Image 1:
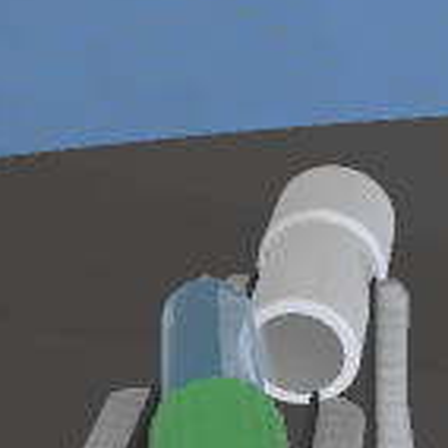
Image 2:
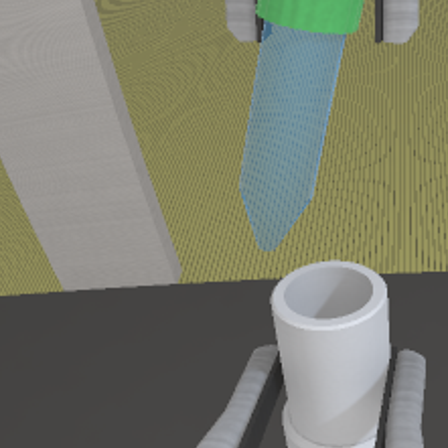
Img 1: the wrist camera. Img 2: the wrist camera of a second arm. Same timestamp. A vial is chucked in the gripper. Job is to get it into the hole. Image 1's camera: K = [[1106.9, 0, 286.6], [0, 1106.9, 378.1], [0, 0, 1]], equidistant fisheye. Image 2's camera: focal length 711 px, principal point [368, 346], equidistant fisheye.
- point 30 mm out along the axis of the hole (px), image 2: [307, 87]
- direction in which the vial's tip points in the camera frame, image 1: [-0.10, -0.49, 0.87]
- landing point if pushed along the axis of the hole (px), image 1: [207, 282]
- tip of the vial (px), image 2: [266, 246]
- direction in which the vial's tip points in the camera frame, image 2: [-0.21, 0.77, 0.60]
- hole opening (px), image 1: [297, 354]
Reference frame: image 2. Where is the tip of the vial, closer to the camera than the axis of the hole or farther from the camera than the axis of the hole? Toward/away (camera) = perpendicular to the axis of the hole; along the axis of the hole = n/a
farther
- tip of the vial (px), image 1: [205, 286]
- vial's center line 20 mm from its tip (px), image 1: [211, 360]
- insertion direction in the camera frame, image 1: [0.16, -0.55, 0.82]
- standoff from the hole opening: 0.9 mm
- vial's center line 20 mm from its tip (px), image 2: [286, 126]
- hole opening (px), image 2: [328, 291]
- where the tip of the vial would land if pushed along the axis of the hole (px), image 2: [267, 251]
